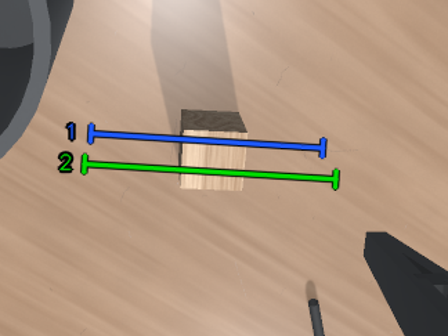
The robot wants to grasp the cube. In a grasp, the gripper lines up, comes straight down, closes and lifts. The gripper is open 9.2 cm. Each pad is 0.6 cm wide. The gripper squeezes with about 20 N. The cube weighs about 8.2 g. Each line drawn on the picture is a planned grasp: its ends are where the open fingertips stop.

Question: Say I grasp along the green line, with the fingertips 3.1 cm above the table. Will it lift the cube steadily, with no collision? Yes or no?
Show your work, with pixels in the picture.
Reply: Open fingertips: [84, 164] and [335, 179]
Way in: clear.
Between the pads: nothing. They close 0.7 cm short of it.
Answer: No
